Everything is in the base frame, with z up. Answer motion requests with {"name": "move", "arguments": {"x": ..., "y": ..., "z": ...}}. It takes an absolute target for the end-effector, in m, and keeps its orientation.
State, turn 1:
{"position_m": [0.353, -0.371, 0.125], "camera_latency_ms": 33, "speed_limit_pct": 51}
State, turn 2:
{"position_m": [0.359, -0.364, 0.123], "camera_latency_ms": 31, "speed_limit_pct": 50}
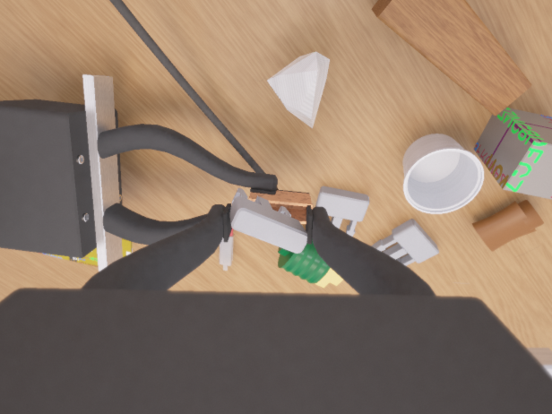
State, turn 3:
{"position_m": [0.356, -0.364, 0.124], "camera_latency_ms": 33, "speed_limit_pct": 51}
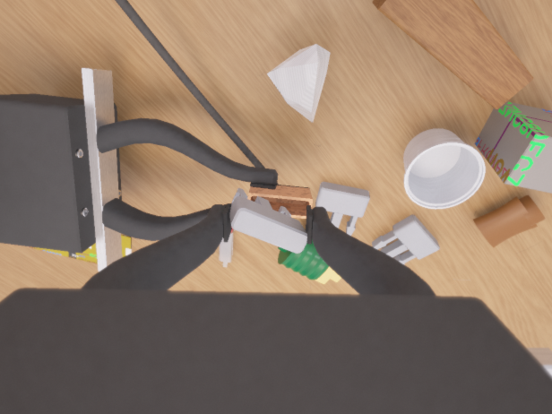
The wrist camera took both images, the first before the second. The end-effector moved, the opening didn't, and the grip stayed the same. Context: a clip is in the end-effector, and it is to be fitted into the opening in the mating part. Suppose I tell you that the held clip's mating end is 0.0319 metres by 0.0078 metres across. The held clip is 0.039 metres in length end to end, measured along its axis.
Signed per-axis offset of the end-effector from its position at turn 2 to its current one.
[-0.003, 0.000, 0.001]
